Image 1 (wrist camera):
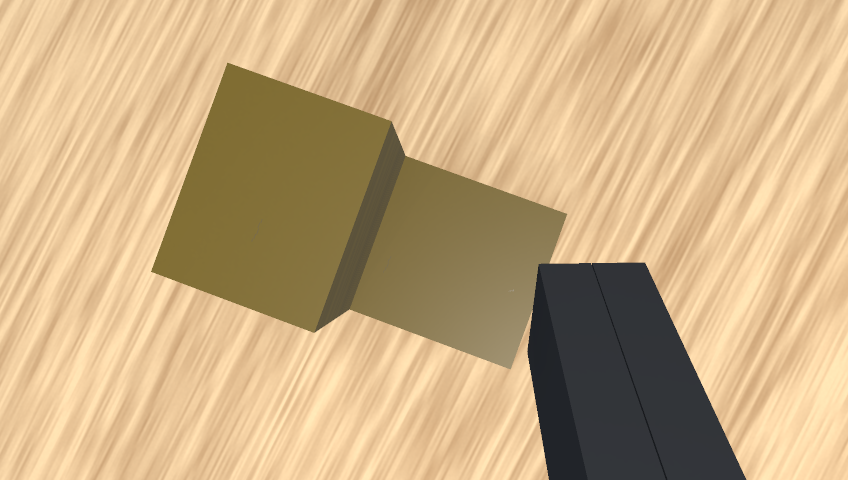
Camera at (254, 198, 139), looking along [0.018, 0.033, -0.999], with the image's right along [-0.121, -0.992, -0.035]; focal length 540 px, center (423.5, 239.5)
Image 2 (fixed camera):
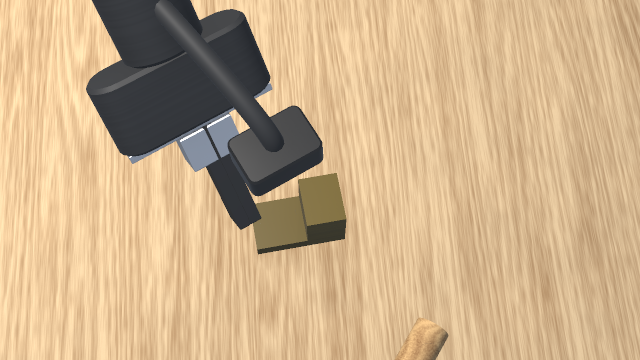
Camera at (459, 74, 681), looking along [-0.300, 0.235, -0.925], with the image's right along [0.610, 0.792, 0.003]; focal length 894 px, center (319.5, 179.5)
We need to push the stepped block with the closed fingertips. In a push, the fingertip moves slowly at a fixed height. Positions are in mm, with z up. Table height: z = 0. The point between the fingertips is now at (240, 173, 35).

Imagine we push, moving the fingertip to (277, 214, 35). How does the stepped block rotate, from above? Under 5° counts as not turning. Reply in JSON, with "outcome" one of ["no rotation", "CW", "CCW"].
{"outcome": "CCW"}

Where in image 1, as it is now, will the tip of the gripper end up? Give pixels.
(348, 140)

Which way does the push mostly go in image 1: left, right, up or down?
left

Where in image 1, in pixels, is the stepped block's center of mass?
(348, 222)

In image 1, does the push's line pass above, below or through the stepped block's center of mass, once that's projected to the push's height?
Above it

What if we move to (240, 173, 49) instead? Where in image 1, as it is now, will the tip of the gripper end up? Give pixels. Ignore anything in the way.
(602, 315)
